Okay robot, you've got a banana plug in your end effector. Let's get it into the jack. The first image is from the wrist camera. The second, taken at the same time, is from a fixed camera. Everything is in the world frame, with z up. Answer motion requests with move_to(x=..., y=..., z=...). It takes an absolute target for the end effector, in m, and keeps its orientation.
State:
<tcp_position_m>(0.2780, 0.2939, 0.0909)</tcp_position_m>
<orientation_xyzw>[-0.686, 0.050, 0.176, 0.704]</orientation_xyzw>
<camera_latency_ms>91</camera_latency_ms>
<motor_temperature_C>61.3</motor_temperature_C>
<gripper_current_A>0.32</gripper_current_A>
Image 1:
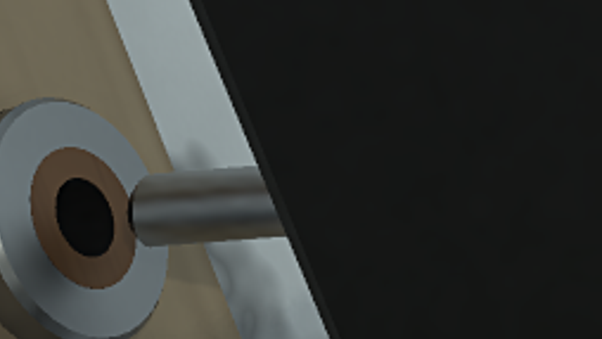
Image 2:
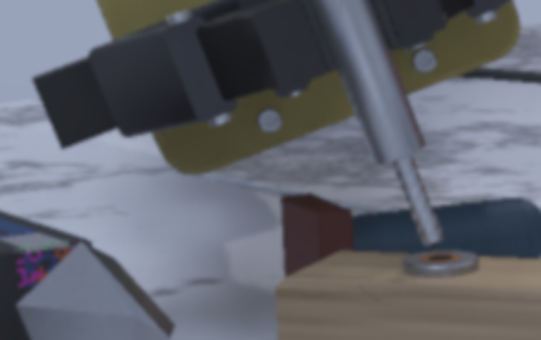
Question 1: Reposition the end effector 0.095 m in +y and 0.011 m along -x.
move_to(x=0.2670, y=0.3889, z=0.0909)

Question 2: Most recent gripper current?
0.32 A

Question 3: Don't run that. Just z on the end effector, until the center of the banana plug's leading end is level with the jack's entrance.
move_to(x=0.2780, y=0.2939, z=0.0880)
